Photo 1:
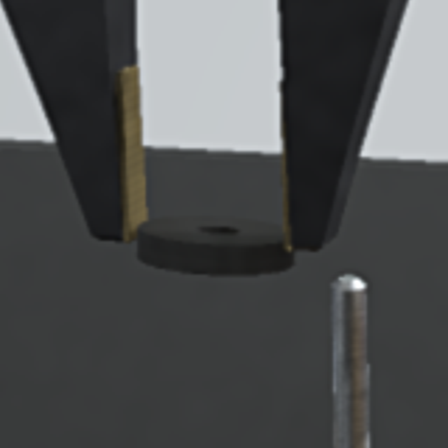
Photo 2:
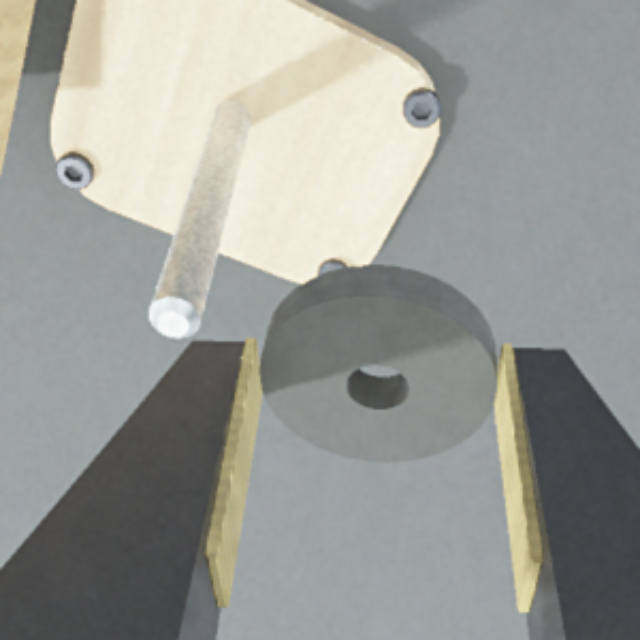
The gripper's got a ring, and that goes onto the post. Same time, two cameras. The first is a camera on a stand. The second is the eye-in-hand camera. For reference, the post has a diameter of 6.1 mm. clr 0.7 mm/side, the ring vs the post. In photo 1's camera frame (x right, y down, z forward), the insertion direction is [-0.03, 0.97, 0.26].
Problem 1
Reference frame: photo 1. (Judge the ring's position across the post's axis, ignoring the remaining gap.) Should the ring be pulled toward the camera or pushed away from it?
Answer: pulled
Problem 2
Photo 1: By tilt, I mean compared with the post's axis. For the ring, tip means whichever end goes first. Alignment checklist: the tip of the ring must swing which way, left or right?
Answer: right
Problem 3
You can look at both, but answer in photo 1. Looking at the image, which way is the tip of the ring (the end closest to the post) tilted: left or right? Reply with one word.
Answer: left
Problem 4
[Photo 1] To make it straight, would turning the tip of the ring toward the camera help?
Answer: No
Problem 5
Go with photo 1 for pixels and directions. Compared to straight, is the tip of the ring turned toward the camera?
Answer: Yes
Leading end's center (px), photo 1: [216, 260]
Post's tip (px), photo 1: [348, 278]
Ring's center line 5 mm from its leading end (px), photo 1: [217, 233]
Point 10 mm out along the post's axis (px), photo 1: [347, 224]
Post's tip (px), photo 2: [172, 324]
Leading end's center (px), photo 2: [381, 354]
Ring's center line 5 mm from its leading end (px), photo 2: [378, 384]
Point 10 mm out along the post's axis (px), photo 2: [156, 380]
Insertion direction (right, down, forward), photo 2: [0.00, -0.72, 0.69]
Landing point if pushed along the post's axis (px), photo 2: [381, 347]
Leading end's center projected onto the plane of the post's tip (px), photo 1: [217, 267]
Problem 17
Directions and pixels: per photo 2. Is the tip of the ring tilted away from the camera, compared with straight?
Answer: No
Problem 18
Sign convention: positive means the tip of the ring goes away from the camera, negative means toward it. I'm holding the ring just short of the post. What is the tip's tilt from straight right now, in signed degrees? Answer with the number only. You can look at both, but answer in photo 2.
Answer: -5
